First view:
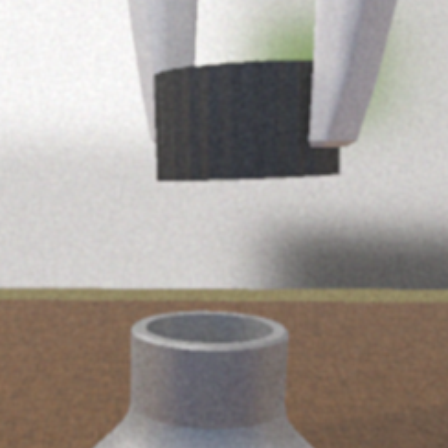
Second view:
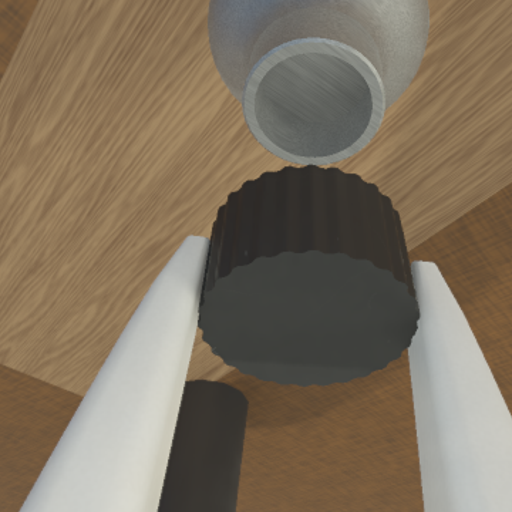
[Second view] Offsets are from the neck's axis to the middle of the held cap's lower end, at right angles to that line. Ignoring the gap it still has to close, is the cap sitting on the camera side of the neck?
No

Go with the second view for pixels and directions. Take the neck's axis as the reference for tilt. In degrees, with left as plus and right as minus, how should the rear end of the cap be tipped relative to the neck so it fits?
+3°
